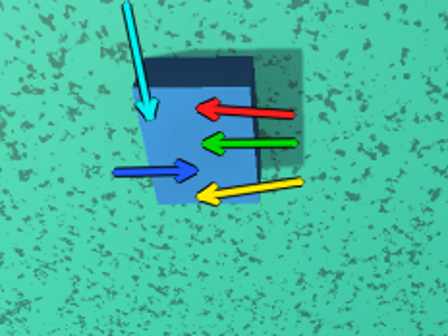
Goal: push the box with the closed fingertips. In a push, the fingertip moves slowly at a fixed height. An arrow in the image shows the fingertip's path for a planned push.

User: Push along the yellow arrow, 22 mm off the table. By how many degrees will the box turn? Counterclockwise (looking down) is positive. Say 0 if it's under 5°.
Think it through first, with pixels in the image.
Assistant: The push goes from (300, 181) to (200, 196).
In the image, it goes mostly left.
The center of mass is at (203, 133). Projected to the push's height, it's at (202, 140).
The push's line passes below the center of mass.
Pushing left, below the center of mass, turns it clockwise.
Answer: -40
